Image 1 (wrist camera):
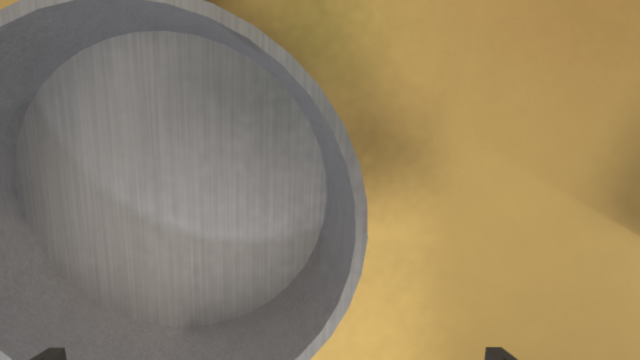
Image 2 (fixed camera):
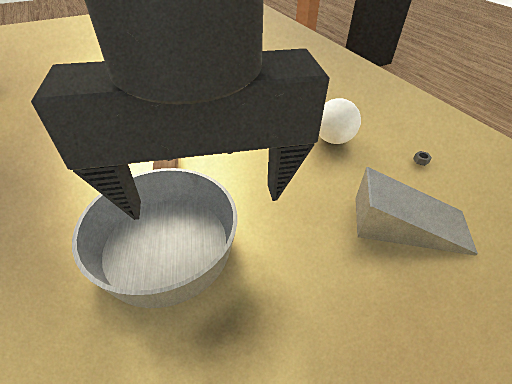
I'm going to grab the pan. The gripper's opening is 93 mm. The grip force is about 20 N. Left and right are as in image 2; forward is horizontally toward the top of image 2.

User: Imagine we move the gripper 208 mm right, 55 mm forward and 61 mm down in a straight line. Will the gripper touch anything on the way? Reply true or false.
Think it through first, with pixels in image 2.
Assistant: Path of the gripper's tip: (206, 201) to (429, 204)
Height above the table: 75 mm to 15 mm
After 192 mm, a finger hits the solid steel wedge at (370, 202).
Answer: true
